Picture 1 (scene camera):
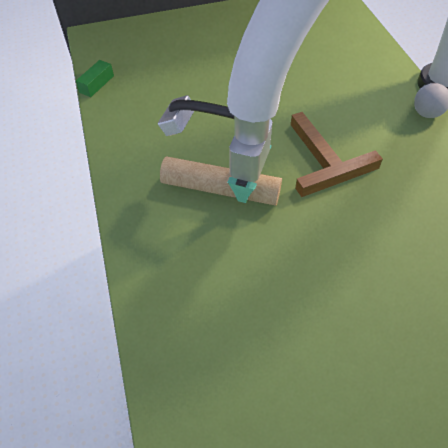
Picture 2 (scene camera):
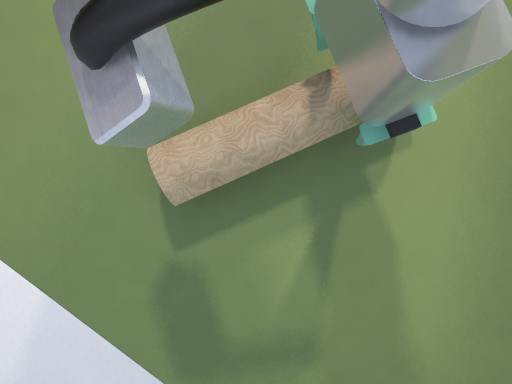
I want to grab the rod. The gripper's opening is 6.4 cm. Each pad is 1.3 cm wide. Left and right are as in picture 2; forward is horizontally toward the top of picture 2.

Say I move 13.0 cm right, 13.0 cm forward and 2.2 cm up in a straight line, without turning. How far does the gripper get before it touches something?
About 2.8 cm
